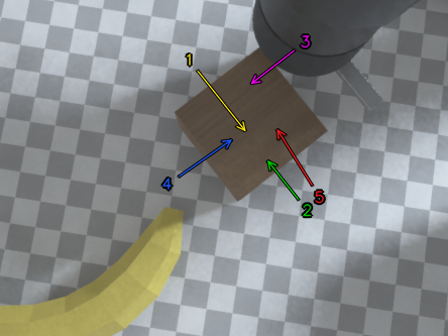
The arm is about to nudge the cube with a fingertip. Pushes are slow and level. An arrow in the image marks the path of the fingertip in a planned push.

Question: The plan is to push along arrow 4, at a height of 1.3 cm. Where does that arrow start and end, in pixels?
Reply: From [179, 176] to [230, 140]

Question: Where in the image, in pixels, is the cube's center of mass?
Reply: [248, 128]

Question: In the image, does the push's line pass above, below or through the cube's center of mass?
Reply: Through it

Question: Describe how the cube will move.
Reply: It slides along with almost no turn.
